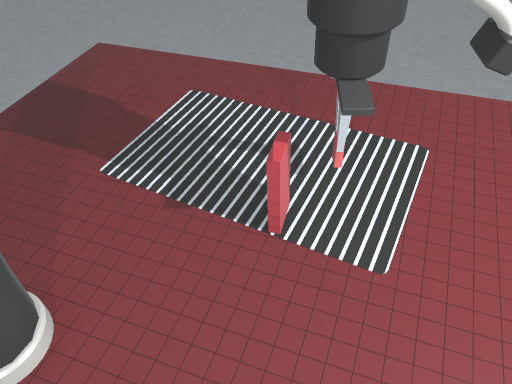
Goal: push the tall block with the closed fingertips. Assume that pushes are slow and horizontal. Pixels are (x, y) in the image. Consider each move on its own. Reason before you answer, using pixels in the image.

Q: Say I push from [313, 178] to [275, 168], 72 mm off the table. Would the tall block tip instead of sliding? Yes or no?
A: Center of mass: [279, 184]
The push is 72 mm up, and the edge of the base is 7 mm past the center of mass.
Tipping takes table friction over about 0.1, and most tables have more.
Answer: Yes

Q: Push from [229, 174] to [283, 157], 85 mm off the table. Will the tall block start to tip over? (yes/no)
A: Center of mass: [279, 184]
The push is 85 mm up, and the edge of the base is 8 mm past the center of mass.
Tipping takes table friction over about 0.1, and most tables have more.
Answer: yes
